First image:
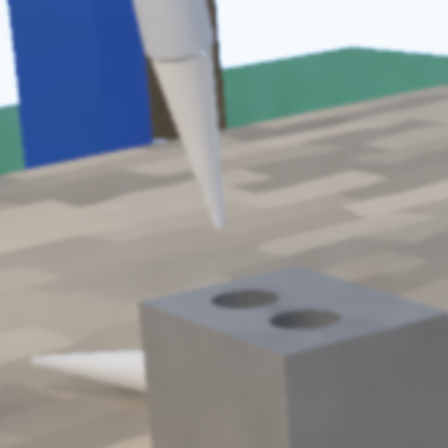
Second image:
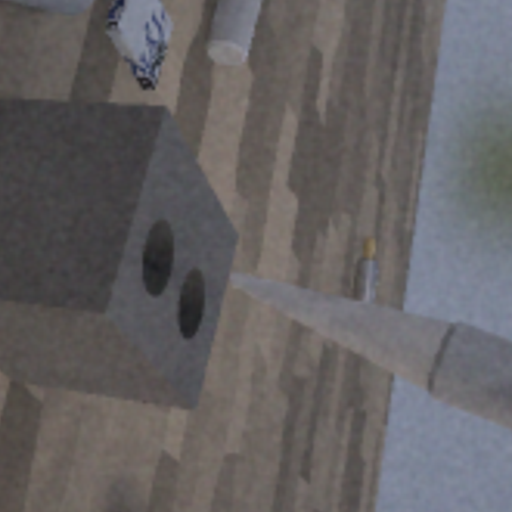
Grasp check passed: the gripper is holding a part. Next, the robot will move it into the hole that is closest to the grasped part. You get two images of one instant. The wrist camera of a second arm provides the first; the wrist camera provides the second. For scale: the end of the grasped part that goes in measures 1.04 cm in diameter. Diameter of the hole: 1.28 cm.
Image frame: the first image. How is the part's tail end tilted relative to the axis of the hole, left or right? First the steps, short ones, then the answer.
Tip at (220, 226)
30 mm back along its center line: (184, 68)
If it were straight, that would be at (207, 57)
The difference has a component of 22.8 px left
At about 5.83 px/mm, that's 22.8 / 5.83 = 3.9 mm
Its tail end leans asin(3.9 / 30) = 7° that way, so its tip points right
So: left
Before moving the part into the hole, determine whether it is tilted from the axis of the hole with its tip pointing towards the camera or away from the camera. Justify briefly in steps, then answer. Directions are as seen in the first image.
If it were straight, the part would be seen about 77° from end-on
It's seen about 66° from end-on
Its tail end leans 77 - 66 = 11° towards the camera, so its tip points away from the camera
So: away
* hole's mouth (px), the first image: (245, 299)
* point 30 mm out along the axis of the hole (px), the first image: (233, 135)
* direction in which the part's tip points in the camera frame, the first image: [0.13, 0.83, 0.55]
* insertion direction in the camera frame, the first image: [0.03, 0.93, 0.36]
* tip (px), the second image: (232, 277)
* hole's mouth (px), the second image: (158, 257)
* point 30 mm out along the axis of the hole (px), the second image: (341, 277)
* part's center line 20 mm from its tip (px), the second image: (353, 324)
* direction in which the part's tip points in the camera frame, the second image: [-0.88, -0.32, 0.36]
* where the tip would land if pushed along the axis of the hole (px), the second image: (150, 268)
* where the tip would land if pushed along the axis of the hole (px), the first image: (225, 299)
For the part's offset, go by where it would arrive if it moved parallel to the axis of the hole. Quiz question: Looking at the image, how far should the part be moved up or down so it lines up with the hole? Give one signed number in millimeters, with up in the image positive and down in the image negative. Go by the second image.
+1.9 mm
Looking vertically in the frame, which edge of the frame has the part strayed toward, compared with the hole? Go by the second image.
The bottom edge
